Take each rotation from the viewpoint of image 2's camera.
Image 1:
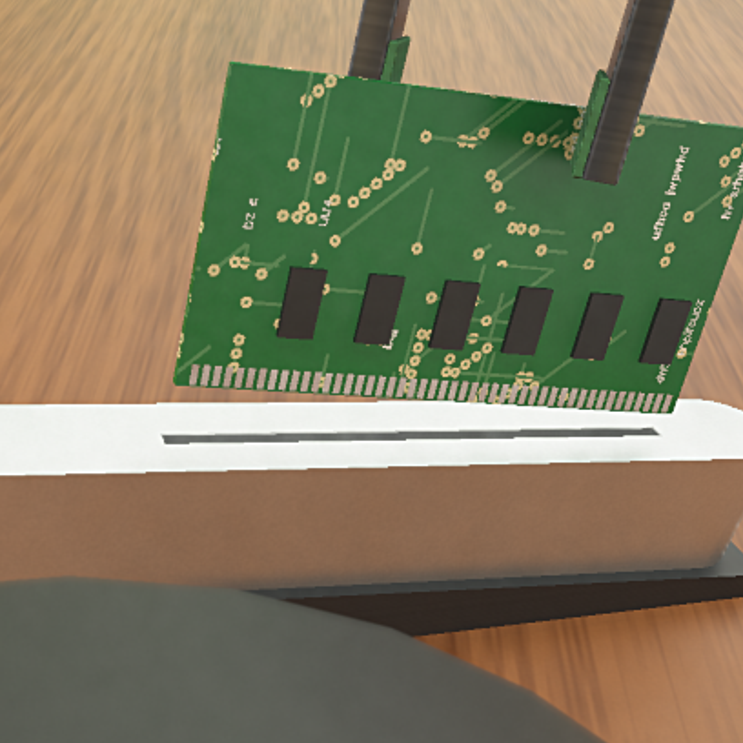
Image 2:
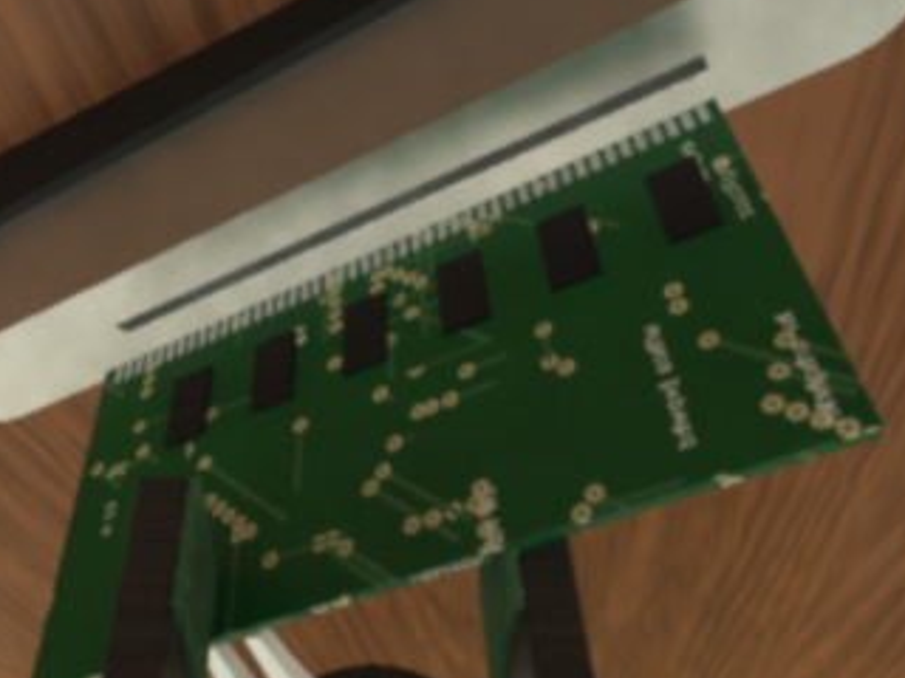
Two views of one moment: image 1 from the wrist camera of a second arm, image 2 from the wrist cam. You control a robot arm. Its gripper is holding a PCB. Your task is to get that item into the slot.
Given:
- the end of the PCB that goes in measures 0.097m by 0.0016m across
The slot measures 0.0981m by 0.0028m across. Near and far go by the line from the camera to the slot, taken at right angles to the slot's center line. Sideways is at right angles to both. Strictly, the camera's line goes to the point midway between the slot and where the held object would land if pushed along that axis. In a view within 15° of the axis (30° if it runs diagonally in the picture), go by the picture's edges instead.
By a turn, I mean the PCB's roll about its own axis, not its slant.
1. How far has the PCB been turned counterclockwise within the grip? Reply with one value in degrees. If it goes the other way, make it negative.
31.0
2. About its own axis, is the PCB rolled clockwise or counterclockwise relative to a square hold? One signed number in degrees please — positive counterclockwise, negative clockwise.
31.0
